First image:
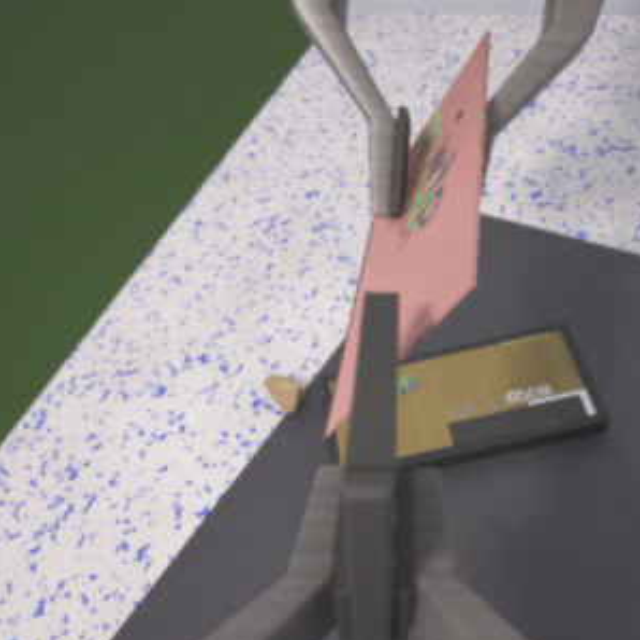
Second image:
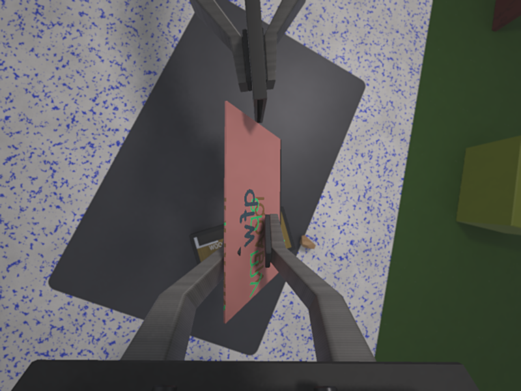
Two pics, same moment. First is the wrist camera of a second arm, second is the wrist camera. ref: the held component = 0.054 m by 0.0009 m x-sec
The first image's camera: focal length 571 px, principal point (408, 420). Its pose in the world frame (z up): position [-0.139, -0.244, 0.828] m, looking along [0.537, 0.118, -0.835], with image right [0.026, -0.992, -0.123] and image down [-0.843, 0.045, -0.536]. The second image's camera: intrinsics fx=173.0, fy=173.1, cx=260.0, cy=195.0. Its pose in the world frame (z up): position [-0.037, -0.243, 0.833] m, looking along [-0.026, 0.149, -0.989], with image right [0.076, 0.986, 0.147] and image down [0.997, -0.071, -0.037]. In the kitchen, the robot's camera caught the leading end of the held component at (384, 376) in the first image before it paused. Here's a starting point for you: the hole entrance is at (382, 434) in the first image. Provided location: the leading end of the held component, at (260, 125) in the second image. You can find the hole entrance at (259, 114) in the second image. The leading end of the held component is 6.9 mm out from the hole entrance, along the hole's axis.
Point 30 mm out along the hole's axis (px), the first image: (387, 341)
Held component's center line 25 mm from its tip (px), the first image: (400, 282)
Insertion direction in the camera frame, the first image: [0.00, 0.67, -0.74]
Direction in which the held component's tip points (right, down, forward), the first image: [-0.11, 0.82, -0.56]
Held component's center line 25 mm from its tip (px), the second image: (260, 173)
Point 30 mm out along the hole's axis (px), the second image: (263, 168)
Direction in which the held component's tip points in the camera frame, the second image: [0.01, -1.00, 0.00]
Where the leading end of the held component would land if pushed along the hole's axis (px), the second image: (259, 111)
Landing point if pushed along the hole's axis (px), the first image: (383, 400)
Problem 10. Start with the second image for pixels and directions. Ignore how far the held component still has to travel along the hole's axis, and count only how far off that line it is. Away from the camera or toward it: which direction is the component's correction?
Away from the camera.
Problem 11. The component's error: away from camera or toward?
Toward the camera.
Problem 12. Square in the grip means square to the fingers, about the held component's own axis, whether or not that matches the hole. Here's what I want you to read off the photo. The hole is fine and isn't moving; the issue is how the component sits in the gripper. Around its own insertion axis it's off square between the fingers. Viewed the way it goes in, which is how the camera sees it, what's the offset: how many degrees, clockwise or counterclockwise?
30 degrees counterclockwise
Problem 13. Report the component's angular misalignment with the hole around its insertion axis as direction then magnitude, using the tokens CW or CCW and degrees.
CCW 30
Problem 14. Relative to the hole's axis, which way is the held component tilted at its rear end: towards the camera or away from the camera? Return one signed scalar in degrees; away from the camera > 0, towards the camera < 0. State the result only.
-14
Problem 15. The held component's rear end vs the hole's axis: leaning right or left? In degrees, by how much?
5° left
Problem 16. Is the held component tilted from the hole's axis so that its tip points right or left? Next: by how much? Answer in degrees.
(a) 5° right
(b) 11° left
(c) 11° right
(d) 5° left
a
